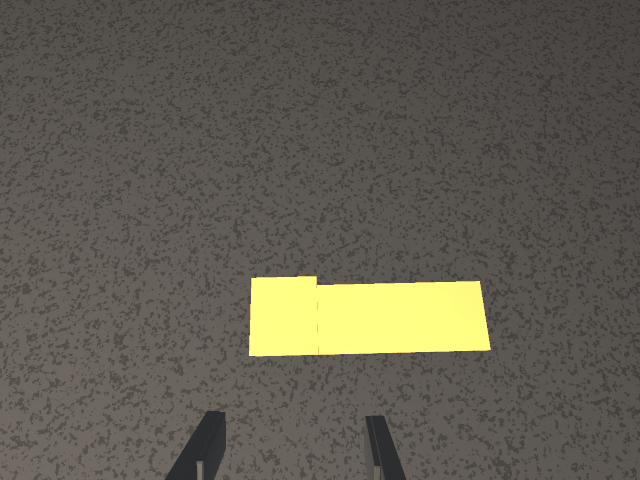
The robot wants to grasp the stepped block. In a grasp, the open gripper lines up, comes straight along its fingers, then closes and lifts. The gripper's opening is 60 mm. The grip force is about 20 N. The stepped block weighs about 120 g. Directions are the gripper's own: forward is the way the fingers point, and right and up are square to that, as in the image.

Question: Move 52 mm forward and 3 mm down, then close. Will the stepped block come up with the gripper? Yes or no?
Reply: No

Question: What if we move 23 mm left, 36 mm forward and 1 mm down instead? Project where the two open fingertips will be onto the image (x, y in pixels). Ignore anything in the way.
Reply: (200, 388) and (312, 391)

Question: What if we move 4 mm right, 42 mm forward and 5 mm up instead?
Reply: (252, 373) and (362, 376)

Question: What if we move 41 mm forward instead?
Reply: (245, 382) and (356, 385)

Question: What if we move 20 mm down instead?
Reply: (226, 472) and (362, 476)

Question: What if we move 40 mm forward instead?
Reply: (245, 382) and (356, 385)

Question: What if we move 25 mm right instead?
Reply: (282, 431) and (421, 435)
